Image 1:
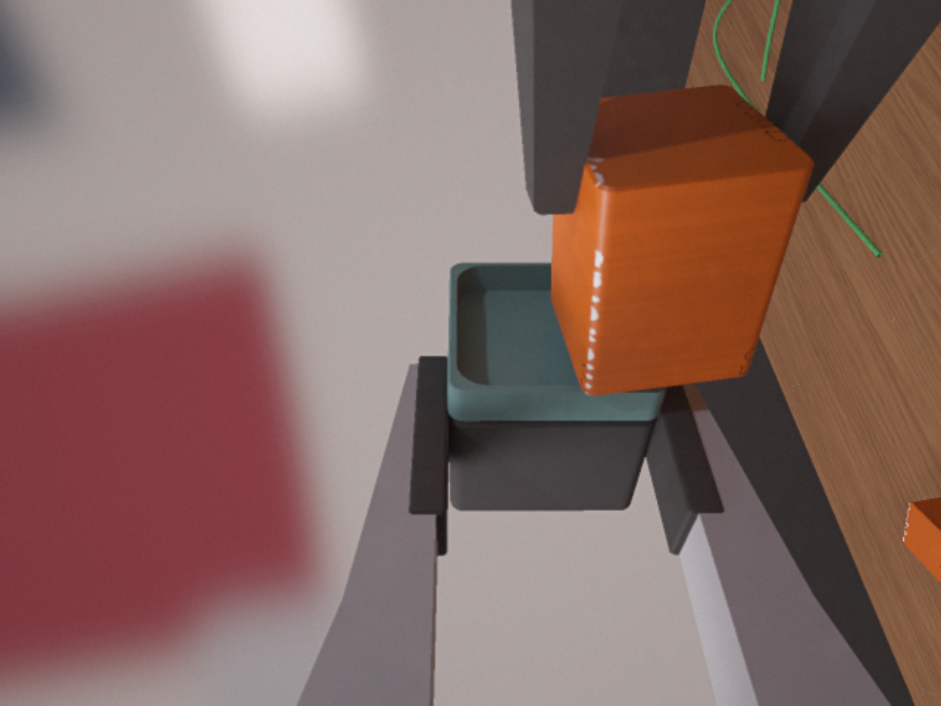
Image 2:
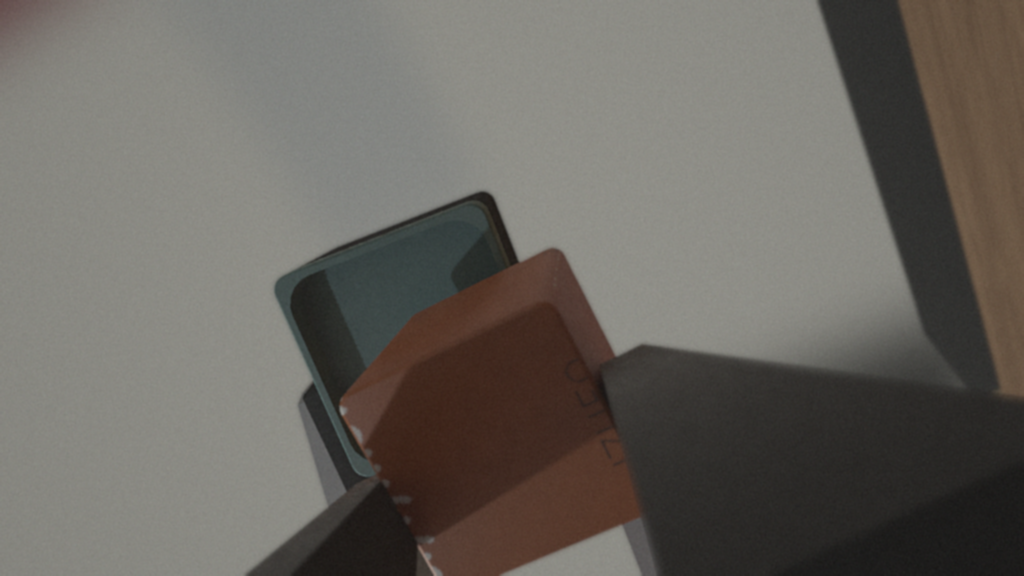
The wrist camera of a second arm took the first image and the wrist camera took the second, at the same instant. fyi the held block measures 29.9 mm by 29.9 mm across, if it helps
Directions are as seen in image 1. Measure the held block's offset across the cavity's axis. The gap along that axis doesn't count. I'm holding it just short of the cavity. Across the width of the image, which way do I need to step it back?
To the left.

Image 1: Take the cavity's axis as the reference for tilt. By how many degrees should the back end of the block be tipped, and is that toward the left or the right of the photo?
4°, toward the right.

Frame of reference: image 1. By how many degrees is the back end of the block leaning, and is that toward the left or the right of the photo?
4°, toward the left.

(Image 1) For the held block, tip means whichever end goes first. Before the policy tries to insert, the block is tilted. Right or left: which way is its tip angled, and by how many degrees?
Right, 4 degrees

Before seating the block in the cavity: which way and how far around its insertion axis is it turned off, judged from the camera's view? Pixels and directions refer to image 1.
counterclockwise 6°

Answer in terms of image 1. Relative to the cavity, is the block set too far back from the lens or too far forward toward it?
Too far forward toward the lens, 3.0 mm.
